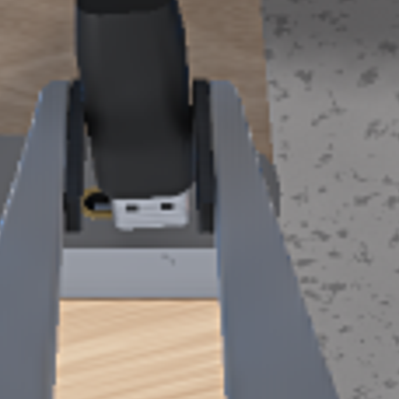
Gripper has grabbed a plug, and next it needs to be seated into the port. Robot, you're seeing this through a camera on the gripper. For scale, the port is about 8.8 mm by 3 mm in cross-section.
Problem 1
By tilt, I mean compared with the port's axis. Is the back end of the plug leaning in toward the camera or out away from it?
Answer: away

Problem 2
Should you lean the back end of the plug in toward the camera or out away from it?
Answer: toward

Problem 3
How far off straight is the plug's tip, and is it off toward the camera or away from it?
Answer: 2°, toward the camera

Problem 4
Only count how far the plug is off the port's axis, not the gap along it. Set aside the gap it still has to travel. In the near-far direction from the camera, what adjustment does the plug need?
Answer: Move it farther from the camera.

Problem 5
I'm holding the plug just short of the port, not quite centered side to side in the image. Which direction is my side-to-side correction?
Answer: Leftward.

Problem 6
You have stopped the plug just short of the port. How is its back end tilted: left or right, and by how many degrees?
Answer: Left, 5°

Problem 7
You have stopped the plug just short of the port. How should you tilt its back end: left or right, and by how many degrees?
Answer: Right, 5°

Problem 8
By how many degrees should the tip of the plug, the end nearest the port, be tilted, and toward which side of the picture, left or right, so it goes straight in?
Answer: 5° to the left
